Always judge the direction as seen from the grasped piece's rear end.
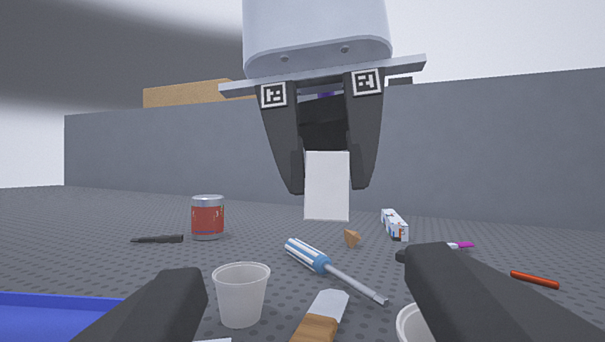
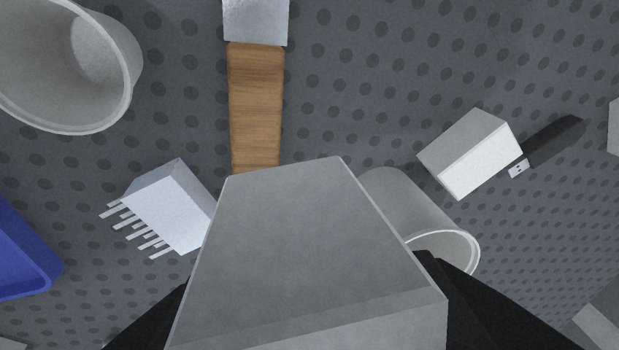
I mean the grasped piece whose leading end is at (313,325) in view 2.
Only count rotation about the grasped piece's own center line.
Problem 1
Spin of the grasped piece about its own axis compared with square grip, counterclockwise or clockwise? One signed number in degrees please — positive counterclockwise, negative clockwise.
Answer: +7

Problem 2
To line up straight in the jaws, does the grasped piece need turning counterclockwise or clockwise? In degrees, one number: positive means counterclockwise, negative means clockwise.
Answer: -7
